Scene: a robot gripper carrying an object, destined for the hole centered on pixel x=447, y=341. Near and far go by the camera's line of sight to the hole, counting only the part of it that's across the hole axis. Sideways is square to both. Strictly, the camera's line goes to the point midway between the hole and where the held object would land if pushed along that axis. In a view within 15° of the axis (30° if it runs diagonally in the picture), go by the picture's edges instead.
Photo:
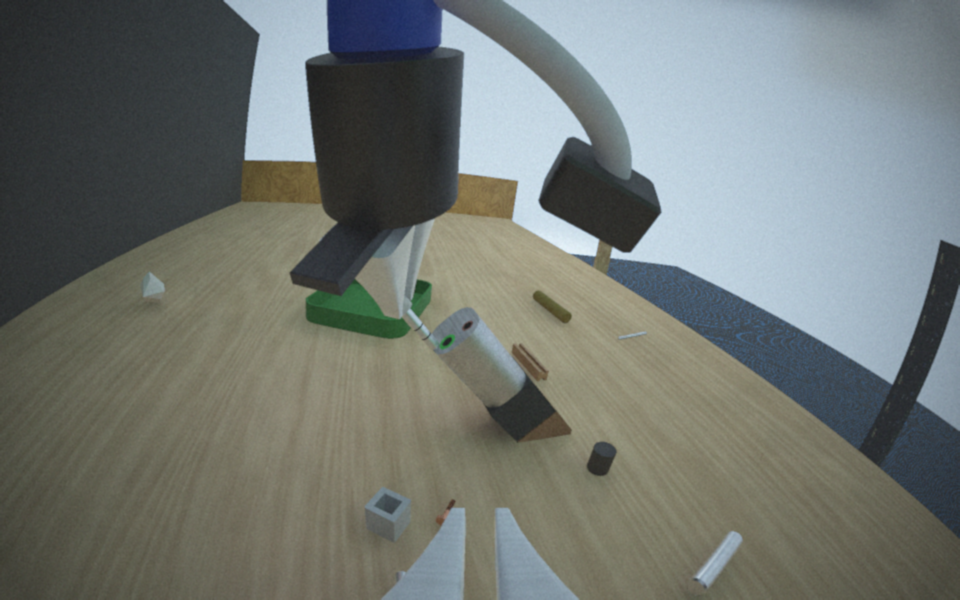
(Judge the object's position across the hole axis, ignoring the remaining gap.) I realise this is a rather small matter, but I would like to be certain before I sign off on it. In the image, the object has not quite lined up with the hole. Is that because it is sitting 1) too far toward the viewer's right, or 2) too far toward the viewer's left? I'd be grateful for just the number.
2
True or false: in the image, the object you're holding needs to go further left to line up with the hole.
False
